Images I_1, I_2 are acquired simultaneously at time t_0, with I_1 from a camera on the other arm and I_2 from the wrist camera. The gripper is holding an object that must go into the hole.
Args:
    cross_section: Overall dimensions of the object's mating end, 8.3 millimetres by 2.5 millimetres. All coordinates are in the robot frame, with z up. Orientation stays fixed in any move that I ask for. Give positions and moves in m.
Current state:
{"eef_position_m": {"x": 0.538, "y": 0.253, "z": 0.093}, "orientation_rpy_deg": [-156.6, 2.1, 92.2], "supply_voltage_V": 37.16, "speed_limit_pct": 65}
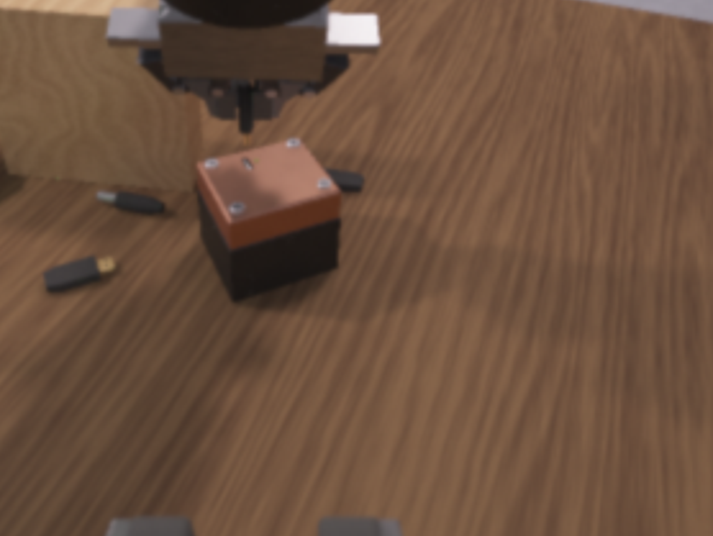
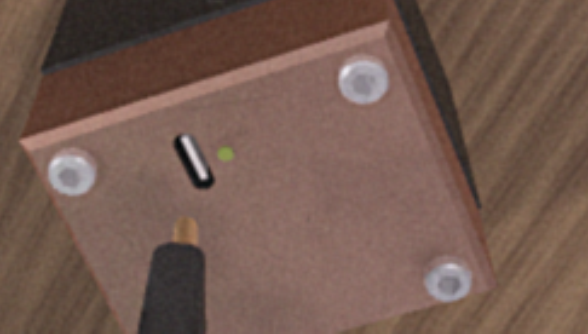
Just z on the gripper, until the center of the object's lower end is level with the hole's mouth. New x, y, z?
{"x": 0.538, "y": 0.253, "z": 0.080}

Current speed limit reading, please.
65%
